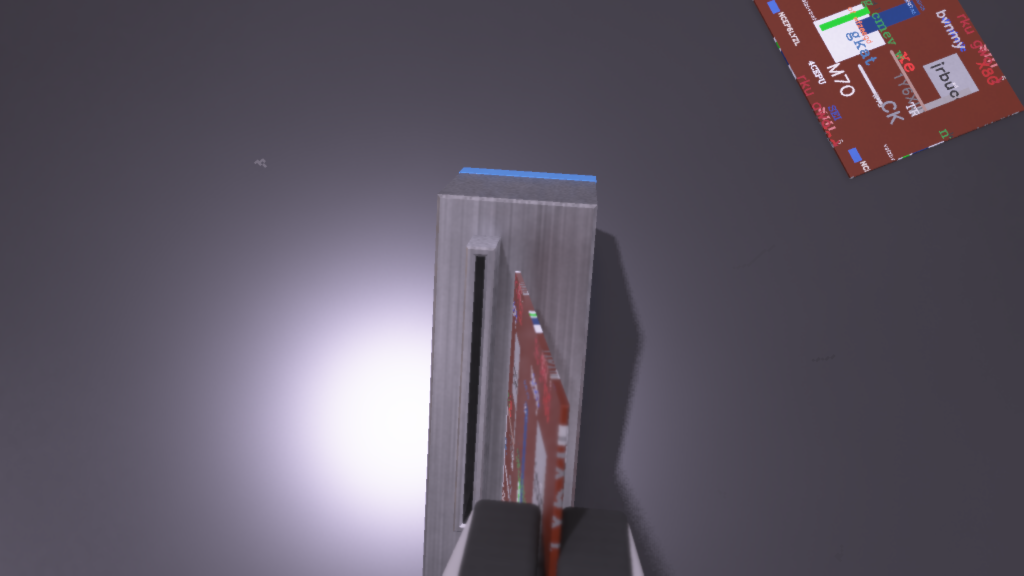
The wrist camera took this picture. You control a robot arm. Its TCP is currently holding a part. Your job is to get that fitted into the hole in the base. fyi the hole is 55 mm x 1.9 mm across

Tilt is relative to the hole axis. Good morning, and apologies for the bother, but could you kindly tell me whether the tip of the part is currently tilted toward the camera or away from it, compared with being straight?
Away
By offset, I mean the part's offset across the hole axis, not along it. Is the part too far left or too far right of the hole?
right
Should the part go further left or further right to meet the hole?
left
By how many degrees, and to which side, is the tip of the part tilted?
5.8° to the left
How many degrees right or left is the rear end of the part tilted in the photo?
5.8° right.
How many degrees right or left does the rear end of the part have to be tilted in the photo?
5.8° left.
